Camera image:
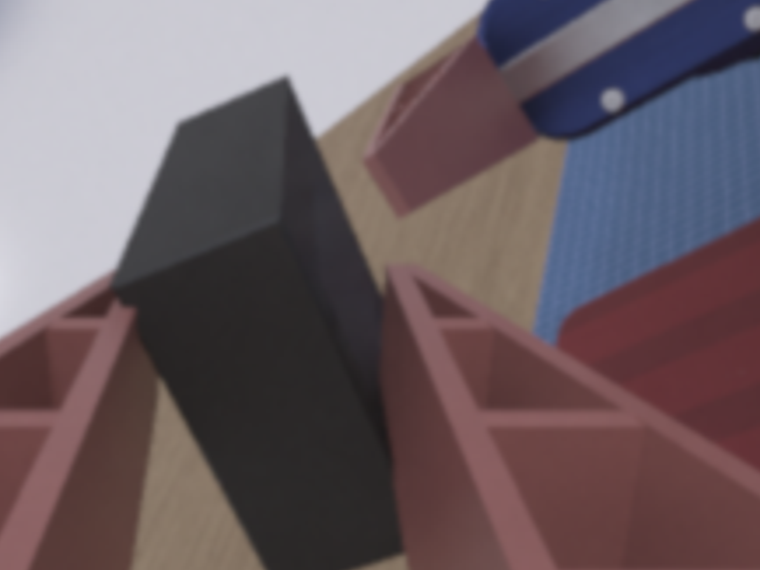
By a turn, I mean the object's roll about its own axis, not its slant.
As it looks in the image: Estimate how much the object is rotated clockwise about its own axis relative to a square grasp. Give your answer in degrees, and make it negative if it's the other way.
-23.7
